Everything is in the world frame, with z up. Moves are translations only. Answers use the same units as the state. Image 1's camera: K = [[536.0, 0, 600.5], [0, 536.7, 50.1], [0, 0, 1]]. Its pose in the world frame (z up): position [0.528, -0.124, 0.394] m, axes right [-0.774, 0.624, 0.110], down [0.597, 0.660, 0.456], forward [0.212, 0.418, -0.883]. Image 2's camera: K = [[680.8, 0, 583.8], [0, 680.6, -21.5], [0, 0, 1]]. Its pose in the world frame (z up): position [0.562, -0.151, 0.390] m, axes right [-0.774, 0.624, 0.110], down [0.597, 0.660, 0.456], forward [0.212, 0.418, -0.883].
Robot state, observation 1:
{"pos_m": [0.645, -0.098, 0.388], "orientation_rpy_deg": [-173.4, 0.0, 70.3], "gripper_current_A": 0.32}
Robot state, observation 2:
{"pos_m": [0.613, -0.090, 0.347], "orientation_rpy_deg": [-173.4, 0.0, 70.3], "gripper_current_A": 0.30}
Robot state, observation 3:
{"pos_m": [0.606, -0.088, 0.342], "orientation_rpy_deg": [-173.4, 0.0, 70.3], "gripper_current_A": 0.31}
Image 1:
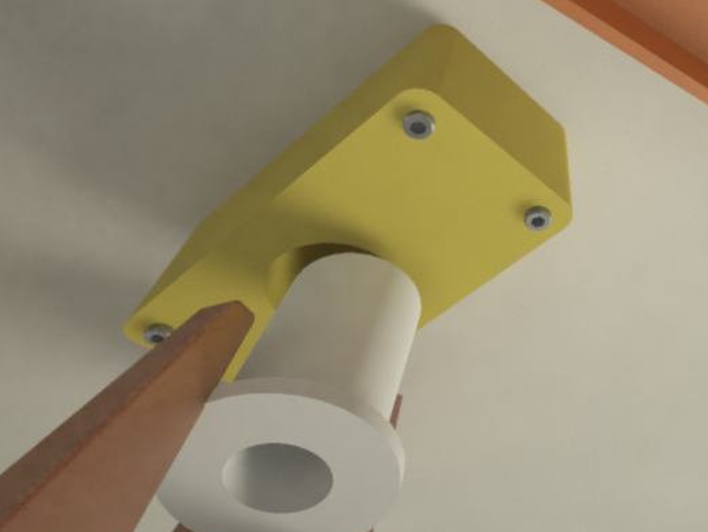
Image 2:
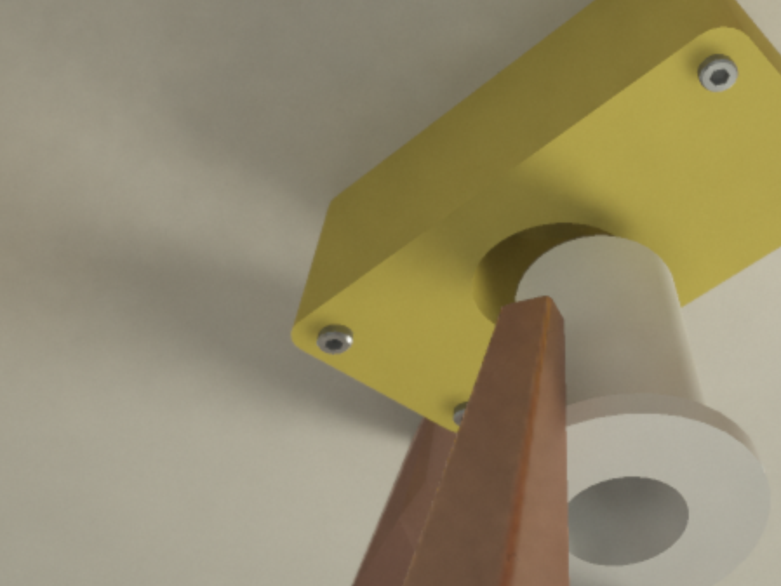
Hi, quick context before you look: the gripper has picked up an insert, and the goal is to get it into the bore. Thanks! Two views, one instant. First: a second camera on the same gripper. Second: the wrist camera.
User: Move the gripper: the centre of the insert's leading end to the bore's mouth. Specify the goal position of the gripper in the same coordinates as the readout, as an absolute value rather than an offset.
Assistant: [0.611, -0.090, 0.338]
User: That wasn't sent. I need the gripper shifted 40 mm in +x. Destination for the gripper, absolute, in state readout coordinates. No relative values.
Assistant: [0.646, -0.088, 0.342]
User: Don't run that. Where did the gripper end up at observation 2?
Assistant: [0.613, -0.090, 0.347]
